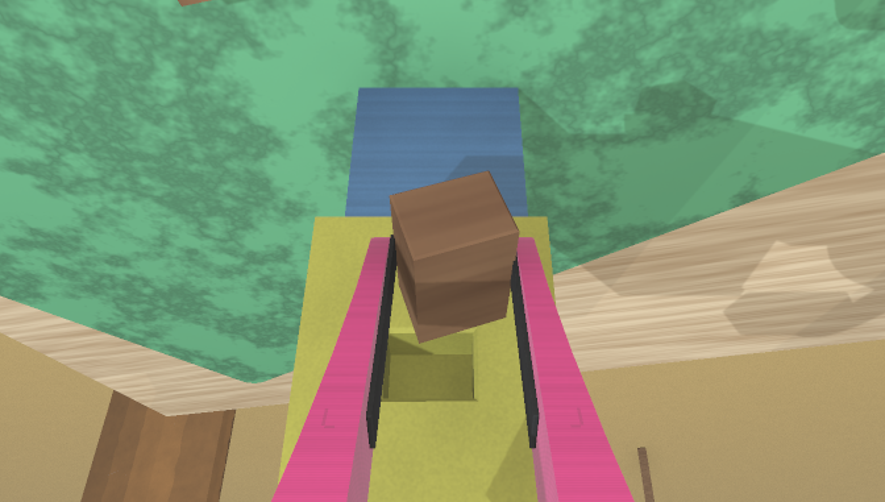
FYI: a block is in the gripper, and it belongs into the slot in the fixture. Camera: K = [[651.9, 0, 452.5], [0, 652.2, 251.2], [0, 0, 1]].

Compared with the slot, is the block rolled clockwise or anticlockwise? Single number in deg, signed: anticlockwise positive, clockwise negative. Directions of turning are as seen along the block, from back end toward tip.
19
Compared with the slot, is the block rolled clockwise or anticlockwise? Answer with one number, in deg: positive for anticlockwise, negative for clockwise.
19
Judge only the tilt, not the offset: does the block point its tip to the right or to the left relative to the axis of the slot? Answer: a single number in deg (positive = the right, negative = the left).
-1
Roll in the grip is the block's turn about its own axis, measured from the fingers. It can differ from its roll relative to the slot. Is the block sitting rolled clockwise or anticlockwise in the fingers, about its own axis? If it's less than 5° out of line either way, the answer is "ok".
anticlockwise
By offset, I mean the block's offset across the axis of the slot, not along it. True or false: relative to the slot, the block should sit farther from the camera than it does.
False
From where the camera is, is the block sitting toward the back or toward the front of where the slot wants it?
back
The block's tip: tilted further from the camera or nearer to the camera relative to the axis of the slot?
nearer
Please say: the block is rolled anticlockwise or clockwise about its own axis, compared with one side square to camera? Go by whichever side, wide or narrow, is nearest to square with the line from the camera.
anticlockwise
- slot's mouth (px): (428, 363)
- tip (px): (451, 302)
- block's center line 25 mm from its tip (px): (453, 222)
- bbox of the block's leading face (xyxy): [398, 263, 505, 344]
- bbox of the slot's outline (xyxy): [382, 331, 474, 397]
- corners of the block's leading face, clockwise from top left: (398, 286), (481, 263), (505, 318), (419, 344)
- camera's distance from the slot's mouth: 13.1 cm
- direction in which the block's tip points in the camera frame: [-0.01, 0.57, 0.82]
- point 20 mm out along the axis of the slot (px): (425, 316)
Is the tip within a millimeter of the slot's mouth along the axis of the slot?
no
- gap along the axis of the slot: 1.04 cm
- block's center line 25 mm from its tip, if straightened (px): (451, 227)
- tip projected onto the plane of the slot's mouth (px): (451, 326)
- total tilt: 2°
